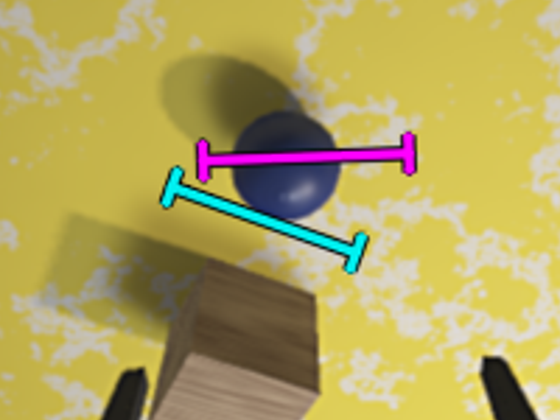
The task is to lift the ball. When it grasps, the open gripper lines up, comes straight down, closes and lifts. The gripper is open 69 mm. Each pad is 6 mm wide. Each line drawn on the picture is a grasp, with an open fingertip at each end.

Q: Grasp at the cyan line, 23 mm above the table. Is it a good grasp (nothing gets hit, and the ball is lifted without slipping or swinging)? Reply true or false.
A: false
